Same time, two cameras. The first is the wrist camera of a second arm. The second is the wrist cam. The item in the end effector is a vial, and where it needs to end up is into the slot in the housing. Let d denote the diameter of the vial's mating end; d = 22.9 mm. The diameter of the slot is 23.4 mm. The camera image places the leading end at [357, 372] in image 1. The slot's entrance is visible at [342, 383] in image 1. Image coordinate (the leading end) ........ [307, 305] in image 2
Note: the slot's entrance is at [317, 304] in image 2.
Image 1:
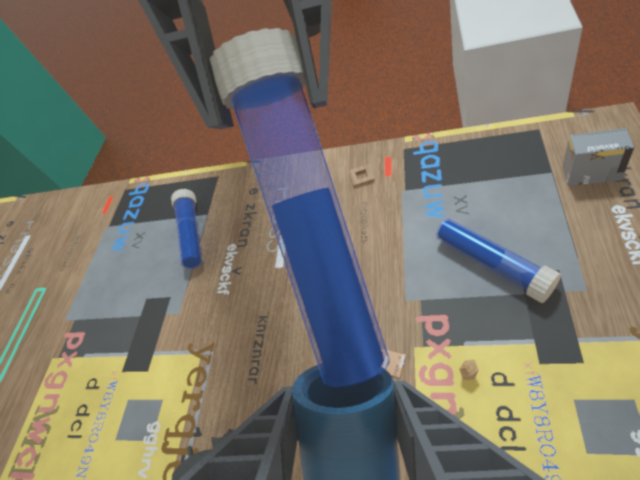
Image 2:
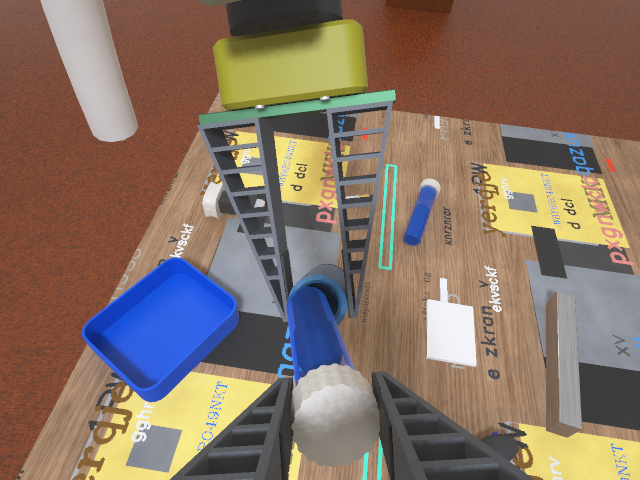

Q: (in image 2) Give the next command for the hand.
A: Swing the vial's tail end 13° left and 8° up in the image, pivoting on its leading end. Move the vial 5 mm right. Then guide it straight in.
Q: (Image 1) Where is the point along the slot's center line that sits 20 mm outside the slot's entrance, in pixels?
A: [336, 326]
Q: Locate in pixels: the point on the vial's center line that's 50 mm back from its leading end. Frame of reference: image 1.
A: [309, 226]
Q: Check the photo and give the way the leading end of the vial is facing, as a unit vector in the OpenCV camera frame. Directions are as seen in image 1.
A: [0.31, 0.95, 0.02]
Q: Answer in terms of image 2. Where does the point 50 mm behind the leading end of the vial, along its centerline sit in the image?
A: [317, 345]
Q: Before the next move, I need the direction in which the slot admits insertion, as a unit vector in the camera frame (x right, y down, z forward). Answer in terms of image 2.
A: [0.11, -0.04, 0.99]
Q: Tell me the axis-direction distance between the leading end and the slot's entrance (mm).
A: 4 mm
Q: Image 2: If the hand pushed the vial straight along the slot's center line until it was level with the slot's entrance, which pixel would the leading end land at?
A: [308, 304]
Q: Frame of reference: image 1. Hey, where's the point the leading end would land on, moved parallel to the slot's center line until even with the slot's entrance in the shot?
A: [358, 382]
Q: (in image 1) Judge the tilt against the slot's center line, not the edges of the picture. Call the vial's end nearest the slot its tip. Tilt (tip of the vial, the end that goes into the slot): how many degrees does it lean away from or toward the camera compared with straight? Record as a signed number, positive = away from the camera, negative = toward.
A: -10°
